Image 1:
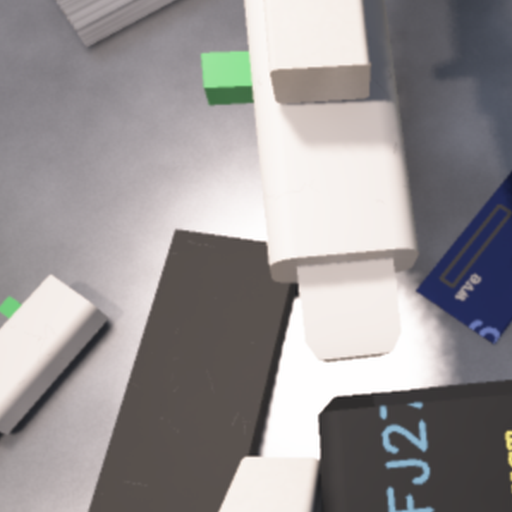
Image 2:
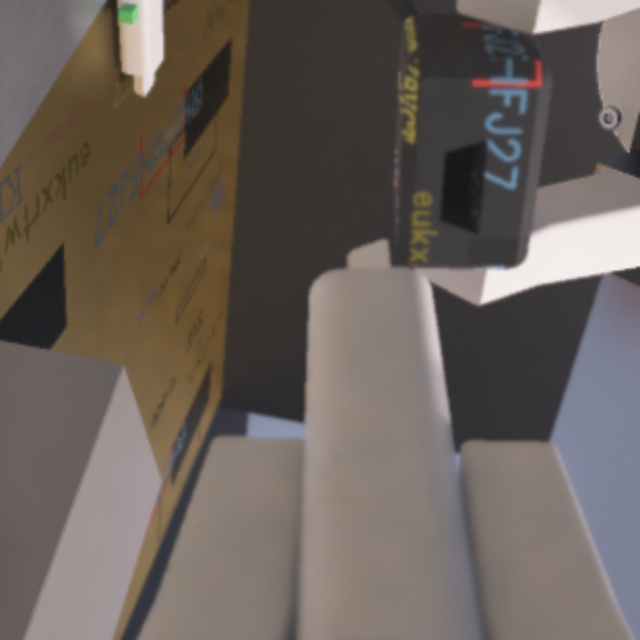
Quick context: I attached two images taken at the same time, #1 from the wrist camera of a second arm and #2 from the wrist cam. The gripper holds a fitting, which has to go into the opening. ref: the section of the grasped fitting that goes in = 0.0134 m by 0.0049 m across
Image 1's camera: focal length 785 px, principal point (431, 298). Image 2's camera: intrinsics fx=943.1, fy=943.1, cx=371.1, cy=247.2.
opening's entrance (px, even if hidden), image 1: (431, 395)
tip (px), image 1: (355, 358)
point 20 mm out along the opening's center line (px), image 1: (415, 241)
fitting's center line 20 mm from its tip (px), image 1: (339, 221)
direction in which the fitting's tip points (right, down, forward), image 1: [0.13, 0.97, -0.21]
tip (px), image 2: (368, 274)
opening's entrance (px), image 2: (463, 188)
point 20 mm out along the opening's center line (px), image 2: (478, 273)
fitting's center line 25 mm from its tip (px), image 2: (375, 412)
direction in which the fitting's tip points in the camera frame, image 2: [-0.03, -0.56, 0.83]
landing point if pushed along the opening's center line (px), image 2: (368, 243)
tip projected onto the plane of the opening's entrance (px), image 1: (359, 413)
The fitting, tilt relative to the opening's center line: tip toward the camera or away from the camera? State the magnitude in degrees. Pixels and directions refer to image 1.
away, 1.9°
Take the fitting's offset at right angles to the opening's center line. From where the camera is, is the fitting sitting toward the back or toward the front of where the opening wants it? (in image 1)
back
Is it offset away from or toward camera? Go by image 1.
Away
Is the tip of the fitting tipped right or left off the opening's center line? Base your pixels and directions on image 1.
right
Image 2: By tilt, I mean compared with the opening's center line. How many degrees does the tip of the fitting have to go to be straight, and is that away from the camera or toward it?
2.2°, away from the camera
